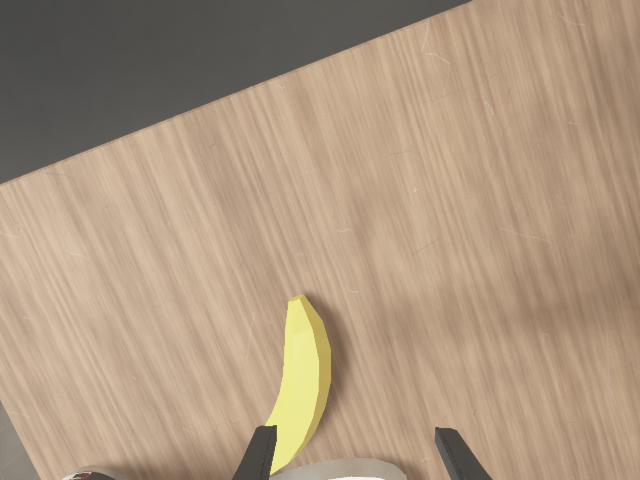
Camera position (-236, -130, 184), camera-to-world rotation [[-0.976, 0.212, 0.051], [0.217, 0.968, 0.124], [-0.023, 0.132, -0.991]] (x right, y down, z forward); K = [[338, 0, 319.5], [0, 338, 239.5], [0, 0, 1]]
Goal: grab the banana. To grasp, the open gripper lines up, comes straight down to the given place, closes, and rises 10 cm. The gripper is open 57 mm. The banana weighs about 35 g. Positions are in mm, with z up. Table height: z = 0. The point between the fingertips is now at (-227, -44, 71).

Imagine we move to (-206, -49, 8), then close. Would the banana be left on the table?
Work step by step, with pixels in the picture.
Open fingertips: (255, 350) and (359, 351)
Their height above the table: 8 mm
Way in: clear.
The fingers overlap it by 14 mm from their tips.
Width at the pads: 24 mm
Once gripped, the pads press on it head-on.
Weight: about 35 g
Center of mass: (295, 397), 28 mm horizontally from the middle of where it's gripped
The pads can hold that.
Answer: No
